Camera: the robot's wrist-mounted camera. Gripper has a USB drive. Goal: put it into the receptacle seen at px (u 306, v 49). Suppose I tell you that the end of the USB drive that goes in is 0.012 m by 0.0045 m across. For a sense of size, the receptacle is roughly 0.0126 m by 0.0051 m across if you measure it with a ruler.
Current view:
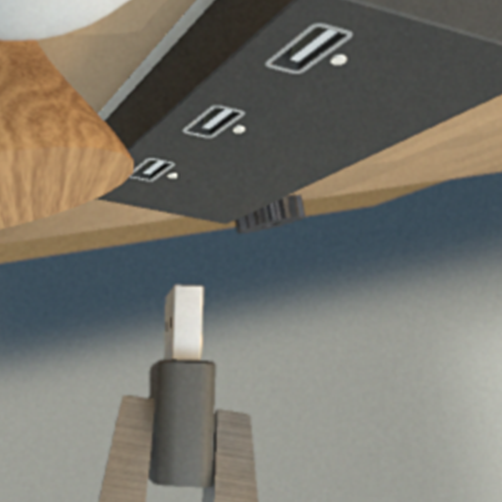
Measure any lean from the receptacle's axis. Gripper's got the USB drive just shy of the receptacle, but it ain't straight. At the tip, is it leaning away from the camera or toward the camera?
Toward
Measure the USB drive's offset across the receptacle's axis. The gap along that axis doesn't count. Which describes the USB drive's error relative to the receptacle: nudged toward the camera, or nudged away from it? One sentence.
It's nudged away from the camera.
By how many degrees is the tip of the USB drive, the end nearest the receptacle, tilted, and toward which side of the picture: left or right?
4° to the left
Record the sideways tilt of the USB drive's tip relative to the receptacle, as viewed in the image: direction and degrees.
Left, 4°
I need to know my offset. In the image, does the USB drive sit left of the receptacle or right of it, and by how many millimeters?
Left of it, 14.9 mm
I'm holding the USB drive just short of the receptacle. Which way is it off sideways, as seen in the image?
Left.
